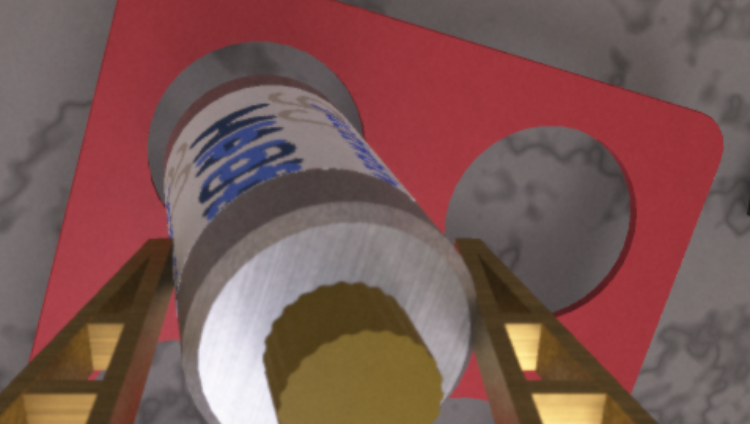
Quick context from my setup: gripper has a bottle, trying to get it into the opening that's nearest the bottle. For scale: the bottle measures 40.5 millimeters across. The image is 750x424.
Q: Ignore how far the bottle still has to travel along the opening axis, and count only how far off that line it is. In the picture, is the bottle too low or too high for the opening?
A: It's too low in the picture.

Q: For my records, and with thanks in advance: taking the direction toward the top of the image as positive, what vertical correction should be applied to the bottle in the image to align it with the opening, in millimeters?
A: +1 mm

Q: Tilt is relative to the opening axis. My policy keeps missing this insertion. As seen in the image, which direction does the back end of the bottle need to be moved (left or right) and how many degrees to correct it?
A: Left, 3 degrees

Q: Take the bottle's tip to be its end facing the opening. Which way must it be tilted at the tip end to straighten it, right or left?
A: right

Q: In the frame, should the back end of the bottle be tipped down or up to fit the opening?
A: up

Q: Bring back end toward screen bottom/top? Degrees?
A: Toward screen top, 8°

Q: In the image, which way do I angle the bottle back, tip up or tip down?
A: Tip down
